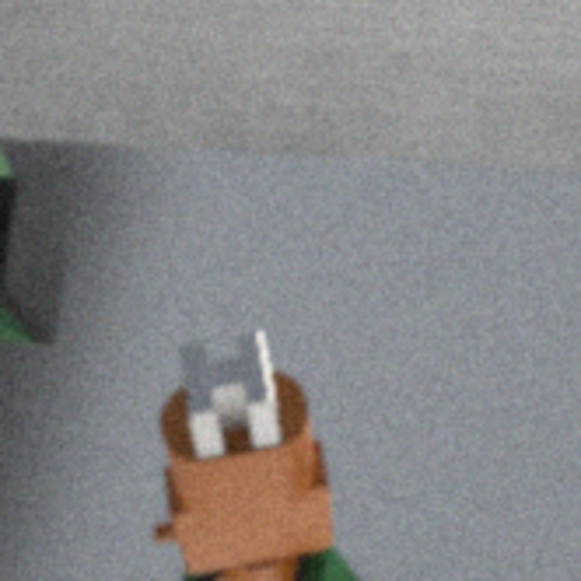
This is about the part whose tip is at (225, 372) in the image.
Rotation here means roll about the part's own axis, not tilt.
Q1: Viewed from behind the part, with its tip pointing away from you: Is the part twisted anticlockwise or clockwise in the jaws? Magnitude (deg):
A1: Clockwise, 19 degrees
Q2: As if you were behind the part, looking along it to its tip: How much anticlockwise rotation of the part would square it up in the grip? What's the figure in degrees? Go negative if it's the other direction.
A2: +19
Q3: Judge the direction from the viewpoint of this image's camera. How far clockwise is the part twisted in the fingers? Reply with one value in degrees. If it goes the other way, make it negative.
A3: -19
